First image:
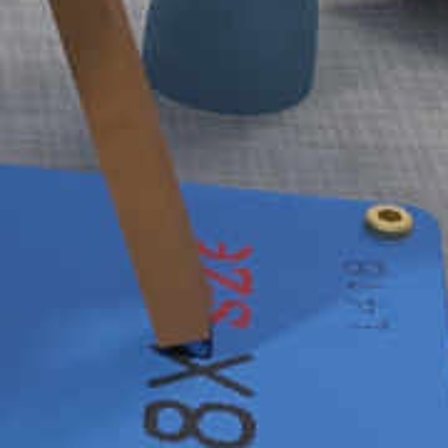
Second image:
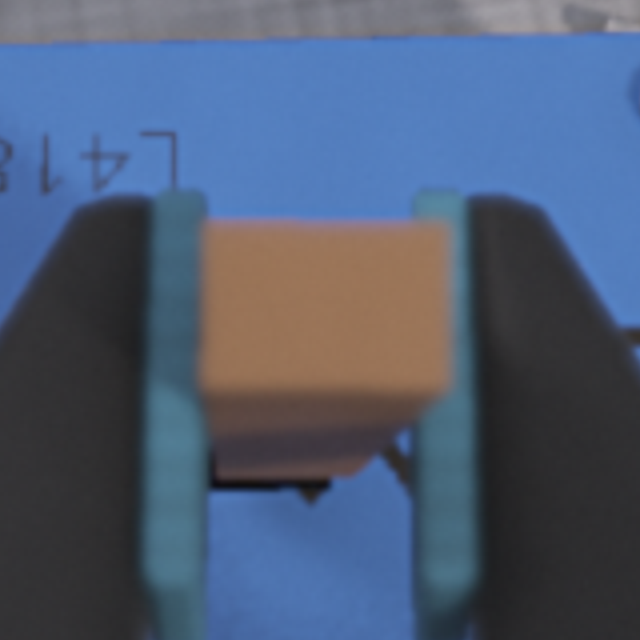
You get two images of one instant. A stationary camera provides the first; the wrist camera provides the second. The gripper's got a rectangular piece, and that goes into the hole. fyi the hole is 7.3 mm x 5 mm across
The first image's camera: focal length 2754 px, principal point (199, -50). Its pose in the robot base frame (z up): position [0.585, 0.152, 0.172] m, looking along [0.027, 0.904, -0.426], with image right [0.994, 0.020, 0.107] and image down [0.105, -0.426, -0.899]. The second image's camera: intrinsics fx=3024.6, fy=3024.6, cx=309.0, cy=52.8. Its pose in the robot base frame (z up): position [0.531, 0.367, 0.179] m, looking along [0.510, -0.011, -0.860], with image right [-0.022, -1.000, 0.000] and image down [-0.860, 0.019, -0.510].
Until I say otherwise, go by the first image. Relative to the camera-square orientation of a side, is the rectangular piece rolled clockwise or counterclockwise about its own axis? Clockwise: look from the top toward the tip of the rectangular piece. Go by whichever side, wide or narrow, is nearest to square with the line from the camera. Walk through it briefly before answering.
Across its tip, its midline runs from (160, 325) to (211, 315)
Square to the camera, that would run from (161, 328) to (210, 312)
So it's rolled about 12° clockwise
Answer: Clockwise

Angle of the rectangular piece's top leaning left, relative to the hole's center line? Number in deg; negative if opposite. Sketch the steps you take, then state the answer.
Tip at (186, 320)
30 mm back along its center line: (99, 42)
If it were straight, that would be at (221, 33)
The difference has a component of 120.5 px left
At about 11.4 px/mm, that's 120.5 / 11.4 = 10.6 mm
Its top leans asin(10.6 / 30) = 21° that way, so its tip points right
Answer: 21

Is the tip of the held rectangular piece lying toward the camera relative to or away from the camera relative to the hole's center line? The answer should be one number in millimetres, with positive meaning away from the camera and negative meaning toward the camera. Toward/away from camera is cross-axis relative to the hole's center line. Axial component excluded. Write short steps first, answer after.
The first image: tip at (186, 320), hole at (185, 335)
The second image: tip at (285, 430), hole at (261, 446)
Let g be the gap along the axis, d the offset away from the first image's camera, and s the offset to the right in the first image
s ≈ -0.1 mm
In the first image it looks 1.4 mm out along the axis: 0.84 g + 0.55 d = 1.4
In the second image it looks 1.3 mm across the axis (right is positive): -1.0 d + 0.06 s = 1.3
Solving: g = 2.5 mm, d = -1.3 mm
Answer: -1.3

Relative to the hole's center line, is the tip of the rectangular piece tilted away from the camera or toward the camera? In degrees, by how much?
Away, 2 degrees

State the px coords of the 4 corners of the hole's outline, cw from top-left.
(160, 311), (213, 316), (212, 360), (157, 354)

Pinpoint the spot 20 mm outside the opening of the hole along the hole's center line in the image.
(208, 149)

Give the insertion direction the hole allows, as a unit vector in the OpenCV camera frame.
[-0.11, 0.90, 0.43]

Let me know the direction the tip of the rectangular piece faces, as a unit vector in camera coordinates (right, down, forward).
[0.25, 0.87, 0.42]

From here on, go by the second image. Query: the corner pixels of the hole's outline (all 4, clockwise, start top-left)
(192, 404), (329, 401), (331, 489), (192, 492)

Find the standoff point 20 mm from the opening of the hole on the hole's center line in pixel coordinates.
(255, 278)

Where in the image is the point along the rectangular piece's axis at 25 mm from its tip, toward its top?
(295, 402)

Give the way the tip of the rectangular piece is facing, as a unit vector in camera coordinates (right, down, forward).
[-0.02, 0.17, 0.98]

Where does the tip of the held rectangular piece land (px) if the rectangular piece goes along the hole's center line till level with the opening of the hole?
(286, 449)

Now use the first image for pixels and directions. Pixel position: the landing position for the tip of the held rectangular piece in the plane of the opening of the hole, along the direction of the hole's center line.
(183, 343)

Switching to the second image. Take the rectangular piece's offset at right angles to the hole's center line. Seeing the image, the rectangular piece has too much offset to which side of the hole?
The right

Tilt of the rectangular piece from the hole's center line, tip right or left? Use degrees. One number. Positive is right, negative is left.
-1

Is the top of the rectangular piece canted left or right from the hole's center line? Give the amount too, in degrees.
Right, 1 degree
